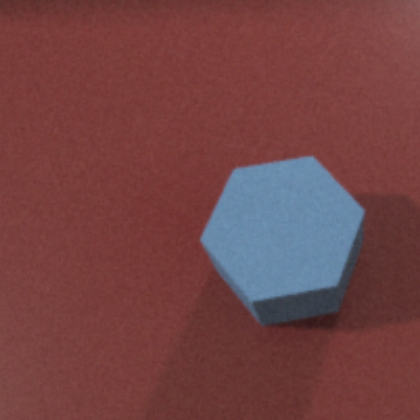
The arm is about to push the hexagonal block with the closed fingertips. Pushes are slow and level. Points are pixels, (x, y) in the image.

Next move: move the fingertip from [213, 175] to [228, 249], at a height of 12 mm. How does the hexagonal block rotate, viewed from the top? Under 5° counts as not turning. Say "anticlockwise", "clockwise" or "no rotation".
anticlockwise

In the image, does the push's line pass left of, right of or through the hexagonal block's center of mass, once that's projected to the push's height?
Left of it

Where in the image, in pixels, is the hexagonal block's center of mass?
[287, 241]
